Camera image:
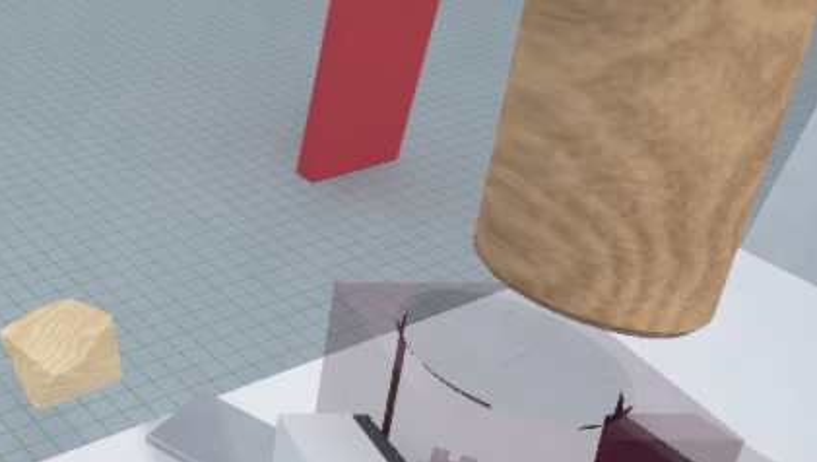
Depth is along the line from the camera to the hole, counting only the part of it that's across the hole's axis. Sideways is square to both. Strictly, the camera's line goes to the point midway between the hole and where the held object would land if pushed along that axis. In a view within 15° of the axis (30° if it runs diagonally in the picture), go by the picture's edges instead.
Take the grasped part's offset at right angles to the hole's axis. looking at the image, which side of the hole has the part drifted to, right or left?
right
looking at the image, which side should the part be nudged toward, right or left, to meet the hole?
left
